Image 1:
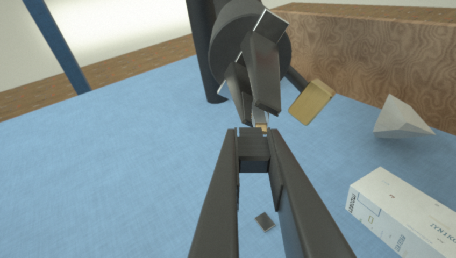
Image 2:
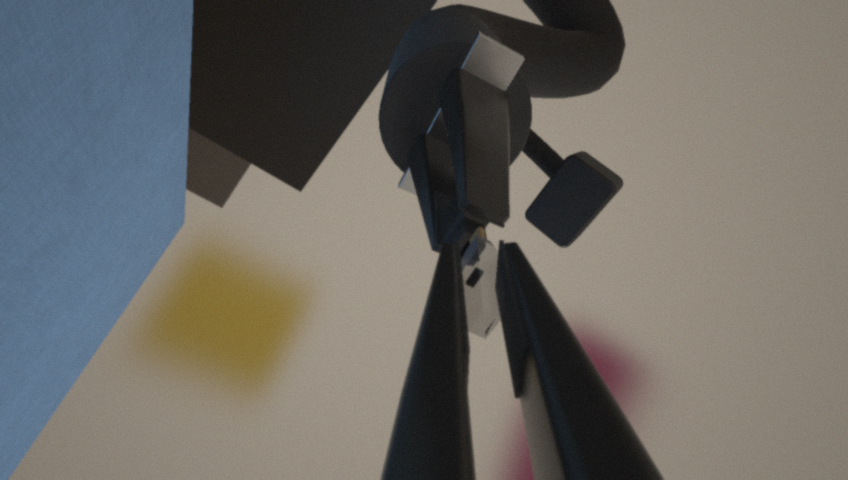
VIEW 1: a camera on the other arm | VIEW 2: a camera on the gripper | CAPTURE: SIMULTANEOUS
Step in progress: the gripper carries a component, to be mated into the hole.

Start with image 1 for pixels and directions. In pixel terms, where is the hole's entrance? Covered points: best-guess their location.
[249, 133]
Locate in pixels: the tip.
[261, 132]
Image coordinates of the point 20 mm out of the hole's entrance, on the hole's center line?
[247, 112]
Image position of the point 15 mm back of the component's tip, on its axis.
[260, 119]
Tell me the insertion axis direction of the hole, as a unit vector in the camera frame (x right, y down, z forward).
[0.00, 0.60, -0.80]
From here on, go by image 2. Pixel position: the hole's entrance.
[467, 249]
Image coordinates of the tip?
[476, 235]
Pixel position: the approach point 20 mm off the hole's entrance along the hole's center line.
[472, 293]
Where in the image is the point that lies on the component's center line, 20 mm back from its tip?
[479, 271]
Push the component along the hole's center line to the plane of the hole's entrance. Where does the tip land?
[476, 234]
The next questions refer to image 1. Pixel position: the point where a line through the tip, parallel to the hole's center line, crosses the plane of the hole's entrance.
[261, 133]
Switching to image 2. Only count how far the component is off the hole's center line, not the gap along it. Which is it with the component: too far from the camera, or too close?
Too close to the camera, 5.2 mm.
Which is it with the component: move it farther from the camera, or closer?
Move it farther from the camera, 5.2 mm.
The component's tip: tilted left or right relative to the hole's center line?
Right
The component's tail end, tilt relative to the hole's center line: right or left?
Left
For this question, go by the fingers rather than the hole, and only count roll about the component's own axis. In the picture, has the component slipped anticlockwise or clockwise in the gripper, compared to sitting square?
clockwise
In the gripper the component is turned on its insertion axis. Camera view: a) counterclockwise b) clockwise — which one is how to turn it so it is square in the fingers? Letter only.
a
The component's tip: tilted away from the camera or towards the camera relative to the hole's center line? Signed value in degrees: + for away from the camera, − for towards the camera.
8
